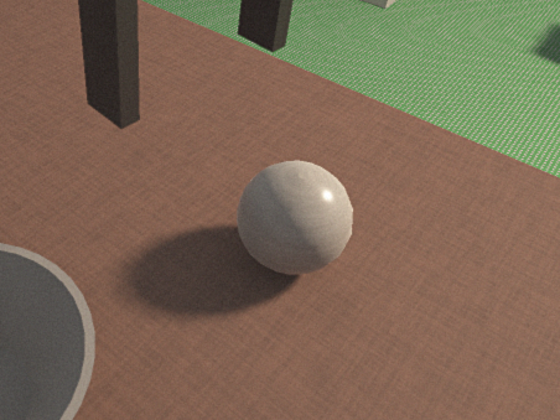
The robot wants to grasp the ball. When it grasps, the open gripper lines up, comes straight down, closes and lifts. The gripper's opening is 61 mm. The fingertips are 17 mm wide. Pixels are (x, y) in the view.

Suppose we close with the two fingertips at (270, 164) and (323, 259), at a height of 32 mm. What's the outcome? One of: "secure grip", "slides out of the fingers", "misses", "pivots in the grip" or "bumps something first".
secure grip
